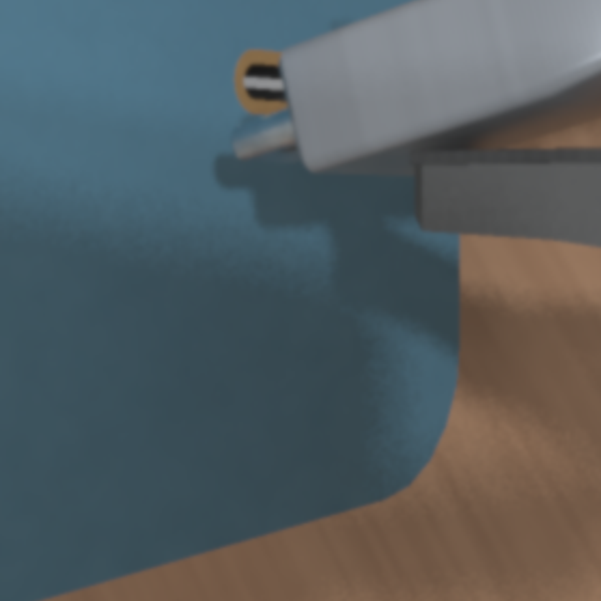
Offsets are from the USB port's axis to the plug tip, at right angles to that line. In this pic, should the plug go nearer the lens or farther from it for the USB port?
Farther
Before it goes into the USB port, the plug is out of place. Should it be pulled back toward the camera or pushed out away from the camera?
Pushed out
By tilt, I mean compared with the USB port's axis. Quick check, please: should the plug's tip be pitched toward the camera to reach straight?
No
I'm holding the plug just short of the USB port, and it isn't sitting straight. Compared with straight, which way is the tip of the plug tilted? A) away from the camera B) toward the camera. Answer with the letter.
B
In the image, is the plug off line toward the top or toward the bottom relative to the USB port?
Toward the bottom
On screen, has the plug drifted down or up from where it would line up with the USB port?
Down
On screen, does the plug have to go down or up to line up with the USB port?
Up
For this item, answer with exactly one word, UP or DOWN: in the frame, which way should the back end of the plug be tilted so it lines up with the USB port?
DOWN
